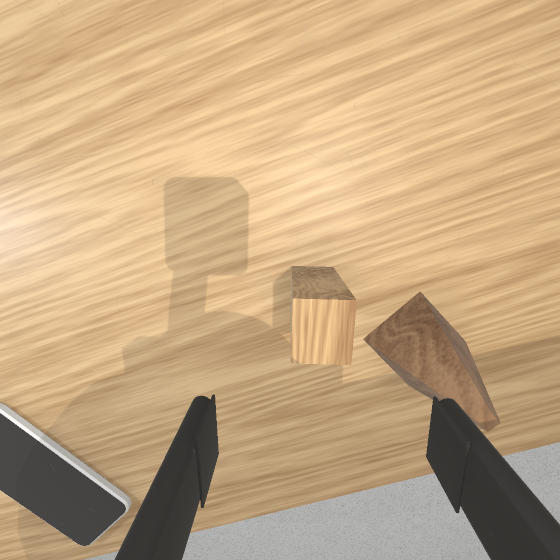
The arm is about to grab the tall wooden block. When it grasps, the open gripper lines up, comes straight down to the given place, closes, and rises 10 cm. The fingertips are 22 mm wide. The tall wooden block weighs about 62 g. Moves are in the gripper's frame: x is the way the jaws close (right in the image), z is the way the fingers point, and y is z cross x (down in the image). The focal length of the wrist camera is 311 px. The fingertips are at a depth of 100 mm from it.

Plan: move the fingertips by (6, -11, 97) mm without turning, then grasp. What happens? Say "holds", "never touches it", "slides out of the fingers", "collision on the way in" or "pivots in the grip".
holds
